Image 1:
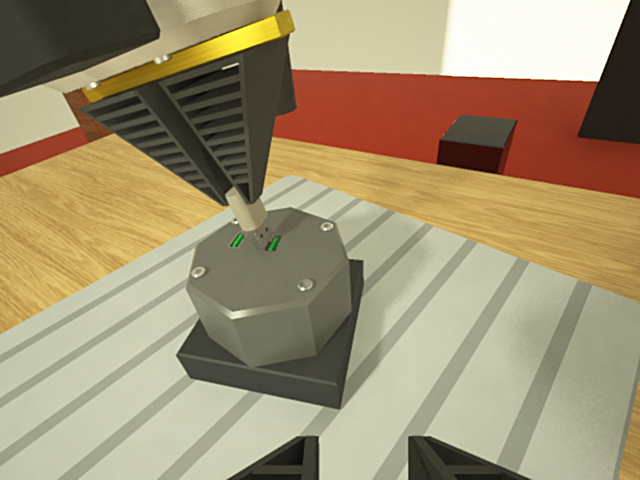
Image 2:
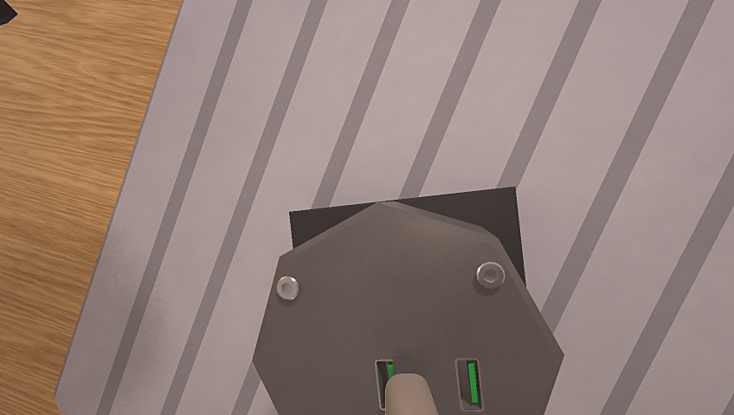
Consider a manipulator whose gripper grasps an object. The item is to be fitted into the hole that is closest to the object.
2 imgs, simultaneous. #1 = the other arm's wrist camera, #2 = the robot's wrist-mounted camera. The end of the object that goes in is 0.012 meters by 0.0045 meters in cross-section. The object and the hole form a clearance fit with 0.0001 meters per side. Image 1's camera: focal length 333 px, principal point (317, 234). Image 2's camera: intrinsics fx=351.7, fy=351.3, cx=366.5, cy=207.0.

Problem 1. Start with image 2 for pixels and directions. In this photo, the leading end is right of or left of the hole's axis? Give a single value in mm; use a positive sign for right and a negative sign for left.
+2.9

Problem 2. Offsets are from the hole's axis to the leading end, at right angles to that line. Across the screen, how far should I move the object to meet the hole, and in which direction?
2.9 mm to the left

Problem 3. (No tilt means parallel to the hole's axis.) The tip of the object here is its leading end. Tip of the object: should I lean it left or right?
Right.

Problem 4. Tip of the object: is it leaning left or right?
Left.

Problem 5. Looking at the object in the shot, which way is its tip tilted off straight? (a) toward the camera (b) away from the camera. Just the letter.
b

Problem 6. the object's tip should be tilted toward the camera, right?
yes

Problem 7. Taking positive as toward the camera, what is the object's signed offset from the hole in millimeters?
+3.6 mm

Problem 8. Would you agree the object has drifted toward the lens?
Yes

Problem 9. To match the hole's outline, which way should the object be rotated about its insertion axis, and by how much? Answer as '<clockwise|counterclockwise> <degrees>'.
counterclockwise 6

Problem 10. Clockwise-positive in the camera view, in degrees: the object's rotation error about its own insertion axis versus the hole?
6°

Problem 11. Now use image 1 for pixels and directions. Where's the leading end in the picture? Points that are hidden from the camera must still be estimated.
(264, 241)

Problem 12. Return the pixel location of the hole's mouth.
(274, 242)

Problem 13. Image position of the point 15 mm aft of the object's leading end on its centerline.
(252, 217)

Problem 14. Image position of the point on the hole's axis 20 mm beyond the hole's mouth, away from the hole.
(267, 209)

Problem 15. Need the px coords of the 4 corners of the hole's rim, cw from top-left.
(274, 234), (283, 235), (274, 251), (265, 250)

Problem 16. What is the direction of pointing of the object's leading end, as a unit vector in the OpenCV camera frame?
[0.29, 0.78, 0.55]

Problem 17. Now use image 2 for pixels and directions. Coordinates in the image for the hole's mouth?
(388, 384)

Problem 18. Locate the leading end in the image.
(401, 379)

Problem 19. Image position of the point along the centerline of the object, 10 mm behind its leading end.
(405, 402)

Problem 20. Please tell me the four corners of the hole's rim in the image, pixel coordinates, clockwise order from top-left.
(376, 361), (394, 361), (399, 408), (381, 408)

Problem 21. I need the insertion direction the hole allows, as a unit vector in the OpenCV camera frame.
[0.20, -0.03, 0.98]

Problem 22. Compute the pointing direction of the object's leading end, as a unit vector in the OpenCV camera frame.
[0.00, 0.00, 1.00]

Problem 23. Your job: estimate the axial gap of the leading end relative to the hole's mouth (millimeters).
2.2

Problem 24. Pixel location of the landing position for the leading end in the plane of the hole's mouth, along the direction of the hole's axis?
(402, 375)

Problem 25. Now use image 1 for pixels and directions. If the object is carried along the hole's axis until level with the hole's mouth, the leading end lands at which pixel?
(265, 245)
